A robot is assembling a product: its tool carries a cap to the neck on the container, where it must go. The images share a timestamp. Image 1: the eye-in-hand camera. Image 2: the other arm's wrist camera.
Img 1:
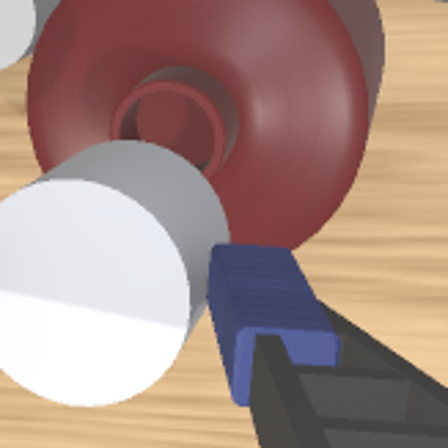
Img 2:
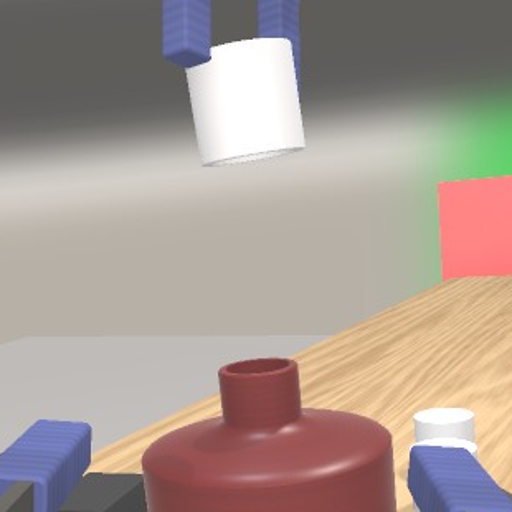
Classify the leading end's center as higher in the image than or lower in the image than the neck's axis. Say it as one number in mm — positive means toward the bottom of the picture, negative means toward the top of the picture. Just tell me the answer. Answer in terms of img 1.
0.5

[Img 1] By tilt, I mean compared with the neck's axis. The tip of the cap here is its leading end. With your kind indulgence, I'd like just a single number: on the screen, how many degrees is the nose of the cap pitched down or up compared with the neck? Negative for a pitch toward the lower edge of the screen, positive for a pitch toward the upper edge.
-4°
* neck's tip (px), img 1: (166, 138)
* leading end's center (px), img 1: (130, 238)
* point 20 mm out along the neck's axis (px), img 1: (142, 165)
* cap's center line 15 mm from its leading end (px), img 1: (102, 266)
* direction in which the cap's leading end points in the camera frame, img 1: [0.32, -0.18, 0.93]
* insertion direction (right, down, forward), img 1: [0.31, -0.25, 0.92]
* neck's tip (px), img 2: (257, 366)
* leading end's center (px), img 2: (253, 157)
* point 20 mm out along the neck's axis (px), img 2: (250, 295)
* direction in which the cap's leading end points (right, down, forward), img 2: [0.16, 0.97, 0.18]
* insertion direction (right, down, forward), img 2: [0.11, 0.97, 0.21]
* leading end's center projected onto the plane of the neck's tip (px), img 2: (272, 360)
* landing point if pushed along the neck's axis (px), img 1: (202, 144)
